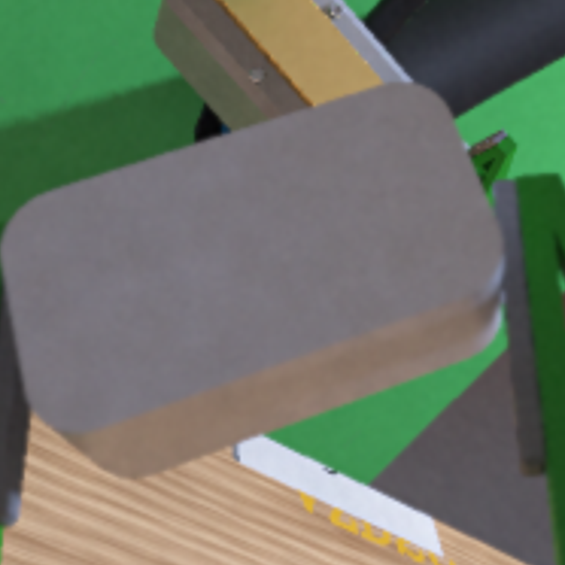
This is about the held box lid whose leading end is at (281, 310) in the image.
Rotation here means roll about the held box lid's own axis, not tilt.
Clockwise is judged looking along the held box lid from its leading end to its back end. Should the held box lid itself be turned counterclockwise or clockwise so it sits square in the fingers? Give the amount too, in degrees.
Counterclockwise, 16 deg
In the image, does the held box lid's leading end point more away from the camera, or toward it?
Away
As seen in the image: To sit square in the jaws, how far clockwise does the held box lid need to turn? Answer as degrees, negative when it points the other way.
16
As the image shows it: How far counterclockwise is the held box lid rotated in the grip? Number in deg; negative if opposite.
16
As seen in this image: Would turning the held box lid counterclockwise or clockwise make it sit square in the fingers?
Clockwise
